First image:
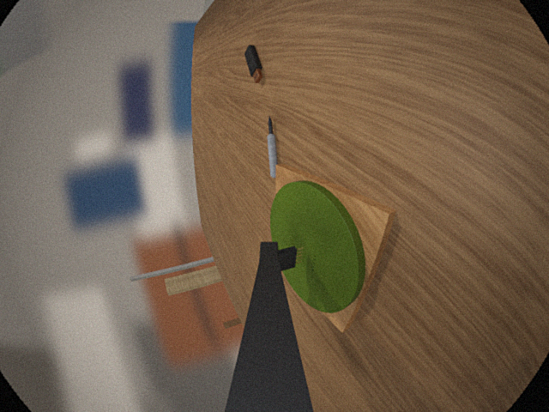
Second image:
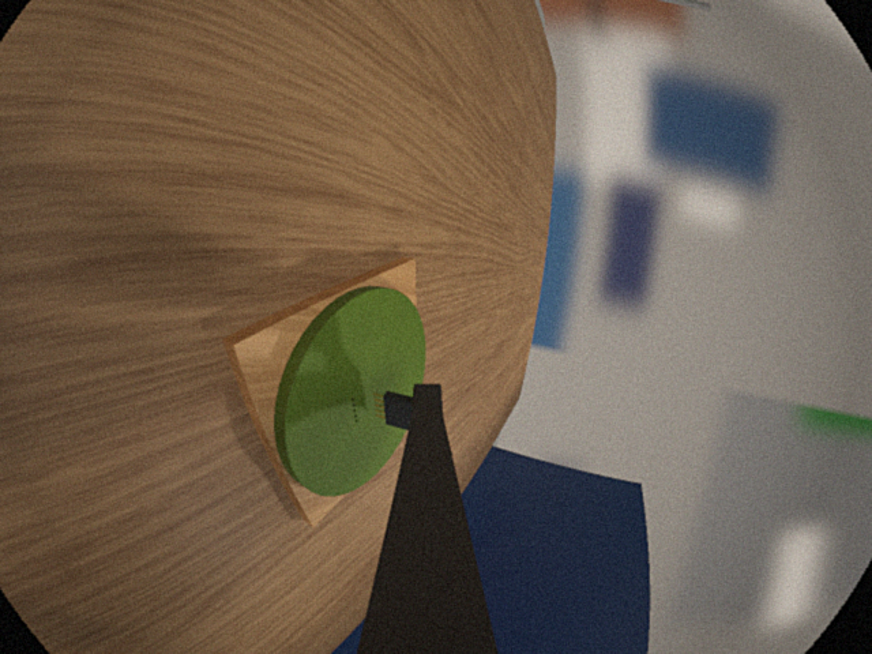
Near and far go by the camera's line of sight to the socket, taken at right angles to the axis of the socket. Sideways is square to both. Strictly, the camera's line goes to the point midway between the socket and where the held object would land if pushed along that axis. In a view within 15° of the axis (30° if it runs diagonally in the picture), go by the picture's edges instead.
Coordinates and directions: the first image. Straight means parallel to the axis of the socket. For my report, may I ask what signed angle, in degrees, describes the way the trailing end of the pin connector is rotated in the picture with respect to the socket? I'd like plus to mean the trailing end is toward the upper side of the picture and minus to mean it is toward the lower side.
+7°
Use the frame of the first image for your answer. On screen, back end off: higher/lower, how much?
Higher, 7°
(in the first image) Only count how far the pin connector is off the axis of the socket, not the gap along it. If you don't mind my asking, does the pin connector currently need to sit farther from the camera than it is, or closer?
closer
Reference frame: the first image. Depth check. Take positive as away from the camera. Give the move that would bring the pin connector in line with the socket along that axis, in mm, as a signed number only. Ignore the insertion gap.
-5
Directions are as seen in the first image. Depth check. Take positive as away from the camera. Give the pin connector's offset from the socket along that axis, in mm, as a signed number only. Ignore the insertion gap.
+5
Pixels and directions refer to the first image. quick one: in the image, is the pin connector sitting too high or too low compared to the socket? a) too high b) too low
a
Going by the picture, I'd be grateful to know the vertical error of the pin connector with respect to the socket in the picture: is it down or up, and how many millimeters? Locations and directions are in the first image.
Up, 10 mm
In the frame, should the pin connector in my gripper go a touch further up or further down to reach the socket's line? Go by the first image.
down
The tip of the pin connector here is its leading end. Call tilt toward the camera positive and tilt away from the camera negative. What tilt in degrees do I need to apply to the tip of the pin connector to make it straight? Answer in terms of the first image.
-6°
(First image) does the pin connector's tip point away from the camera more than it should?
no
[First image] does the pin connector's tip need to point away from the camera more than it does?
yes
